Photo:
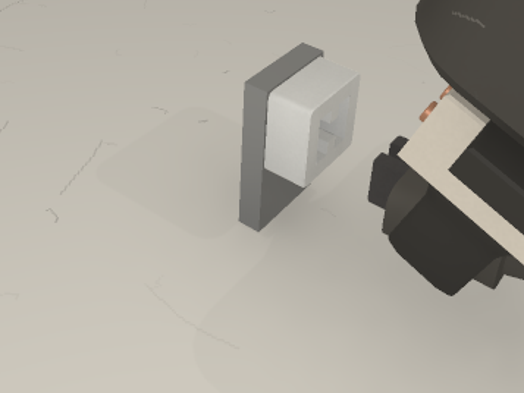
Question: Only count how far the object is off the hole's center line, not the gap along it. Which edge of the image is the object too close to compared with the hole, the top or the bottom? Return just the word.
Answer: bottom

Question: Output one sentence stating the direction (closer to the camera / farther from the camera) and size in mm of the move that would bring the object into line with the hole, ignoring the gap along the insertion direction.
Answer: Move it 2.8 mm closer to the camera.

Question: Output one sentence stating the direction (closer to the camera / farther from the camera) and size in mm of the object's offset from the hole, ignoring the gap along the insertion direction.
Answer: The object is 2.8 mm farther from the camera.
